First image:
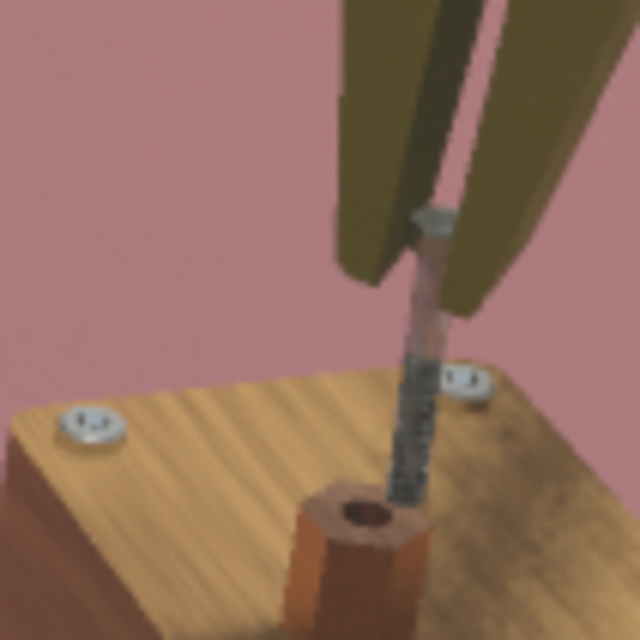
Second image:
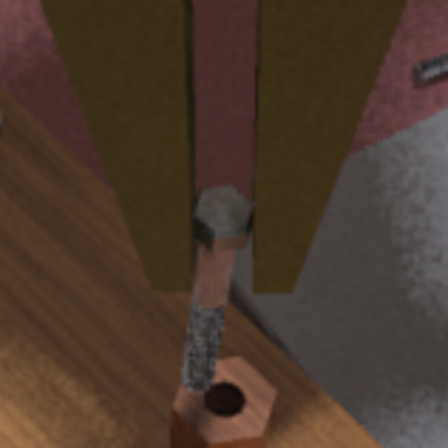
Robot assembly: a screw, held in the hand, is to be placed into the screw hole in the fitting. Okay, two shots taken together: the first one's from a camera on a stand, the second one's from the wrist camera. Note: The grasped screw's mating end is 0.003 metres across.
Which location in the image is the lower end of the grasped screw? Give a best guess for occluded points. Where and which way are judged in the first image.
(404, 499)

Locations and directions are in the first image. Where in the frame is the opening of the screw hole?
(366, 513)

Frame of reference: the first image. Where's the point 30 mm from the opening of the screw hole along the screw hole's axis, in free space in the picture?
(429, 149)

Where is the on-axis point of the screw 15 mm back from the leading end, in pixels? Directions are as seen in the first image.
(429, 316)

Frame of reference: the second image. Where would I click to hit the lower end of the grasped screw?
(196, 379)

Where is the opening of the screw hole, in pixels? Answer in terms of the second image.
(224, 399)

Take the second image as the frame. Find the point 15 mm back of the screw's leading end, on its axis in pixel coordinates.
(213, 273)

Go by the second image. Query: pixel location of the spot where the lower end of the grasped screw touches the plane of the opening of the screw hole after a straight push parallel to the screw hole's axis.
(195, 394)

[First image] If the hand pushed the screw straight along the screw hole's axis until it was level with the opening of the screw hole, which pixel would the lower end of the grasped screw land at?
(399, 526)

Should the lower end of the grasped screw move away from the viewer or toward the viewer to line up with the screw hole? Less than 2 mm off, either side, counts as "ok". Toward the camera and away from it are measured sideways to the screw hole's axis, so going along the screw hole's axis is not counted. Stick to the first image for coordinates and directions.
ok

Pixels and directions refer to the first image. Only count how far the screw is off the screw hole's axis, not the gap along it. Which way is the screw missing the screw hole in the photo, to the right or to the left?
It's missing it to the right.

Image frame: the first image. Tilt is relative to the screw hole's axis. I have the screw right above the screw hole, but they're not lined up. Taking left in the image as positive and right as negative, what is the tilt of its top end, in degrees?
2°

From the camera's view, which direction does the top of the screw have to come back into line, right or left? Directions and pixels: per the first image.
Right

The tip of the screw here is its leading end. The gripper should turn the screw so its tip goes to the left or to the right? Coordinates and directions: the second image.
So the tip goes to the right.
